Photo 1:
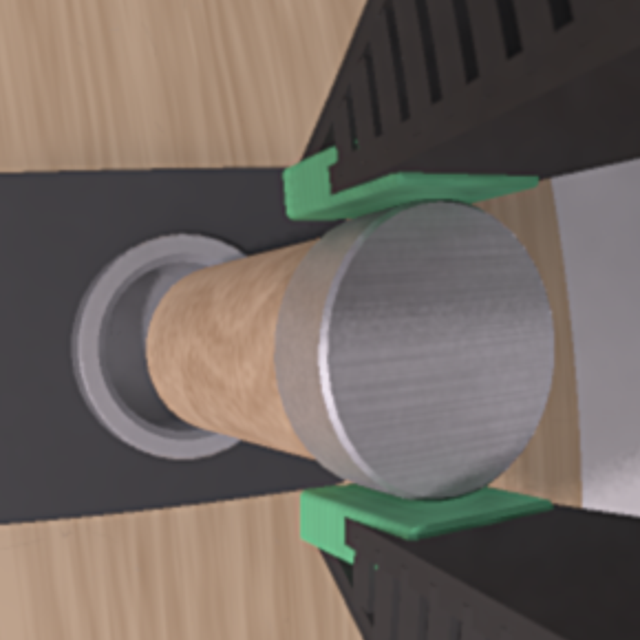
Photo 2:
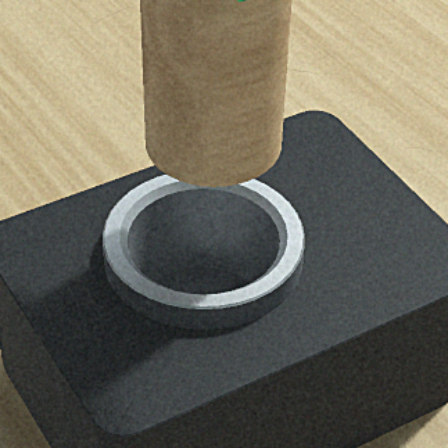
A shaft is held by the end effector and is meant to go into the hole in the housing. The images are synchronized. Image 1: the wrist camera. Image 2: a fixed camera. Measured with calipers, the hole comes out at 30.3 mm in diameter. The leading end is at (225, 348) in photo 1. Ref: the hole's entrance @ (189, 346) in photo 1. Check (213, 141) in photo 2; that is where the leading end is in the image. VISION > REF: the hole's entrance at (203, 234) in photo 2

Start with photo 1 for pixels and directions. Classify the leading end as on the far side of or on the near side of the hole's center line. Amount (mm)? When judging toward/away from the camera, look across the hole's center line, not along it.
1.9 mm to the near side

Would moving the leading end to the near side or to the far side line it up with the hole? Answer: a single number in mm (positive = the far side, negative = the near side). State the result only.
+1.9

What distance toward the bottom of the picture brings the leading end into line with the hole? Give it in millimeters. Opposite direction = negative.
-0.2
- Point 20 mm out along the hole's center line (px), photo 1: (231, 347)
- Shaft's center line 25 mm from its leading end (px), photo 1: (299, 349)
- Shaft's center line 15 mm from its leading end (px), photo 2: (214, 74)
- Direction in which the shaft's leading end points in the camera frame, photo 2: [-0.01, 0.67, 0.74]
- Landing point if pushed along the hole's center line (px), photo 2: (212, 230)
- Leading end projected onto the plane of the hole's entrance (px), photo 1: (178, 347)
